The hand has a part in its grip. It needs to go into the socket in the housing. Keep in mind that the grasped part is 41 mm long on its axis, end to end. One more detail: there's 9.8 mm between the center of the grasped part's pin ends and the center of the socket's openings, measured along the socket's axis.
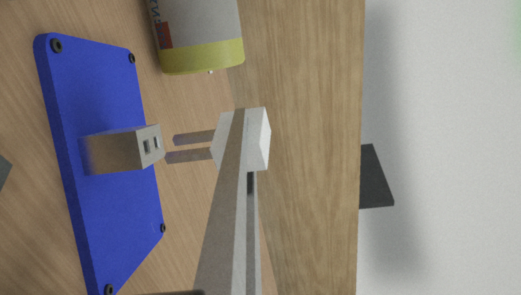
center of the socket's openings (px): (151, 144)
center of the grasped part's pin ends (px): (170, 149)
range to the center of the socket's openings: 16.7 cm
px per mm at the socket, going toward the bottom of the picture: 2.3
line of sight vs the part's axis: 64.9°
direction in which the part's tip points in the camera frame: [-0.97, 0.12, 0.20]
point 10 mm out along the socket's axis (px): (174, 141)
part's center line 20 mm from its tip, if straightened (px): (217, 143)
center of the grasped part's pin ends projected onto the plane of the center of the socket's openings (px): (148, 151)

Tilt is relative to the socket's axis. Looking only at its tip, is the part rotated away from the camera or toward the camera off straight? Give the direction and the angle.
Away from the camera, 6.2°

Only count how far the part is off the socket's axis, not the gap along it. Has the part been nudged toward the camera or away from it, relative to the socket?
Toward it

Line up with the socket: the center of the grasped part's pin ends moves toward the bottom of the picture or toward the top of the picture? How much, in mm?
2.9 mm up

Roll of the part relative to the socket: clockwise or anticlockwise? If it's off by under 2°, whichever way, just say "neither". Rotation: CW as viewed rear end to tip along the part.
anticlockwise

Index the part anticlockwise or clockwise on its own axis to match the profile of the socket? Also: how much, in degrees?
28.5° clockwise
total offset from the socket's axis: 5.7 mm
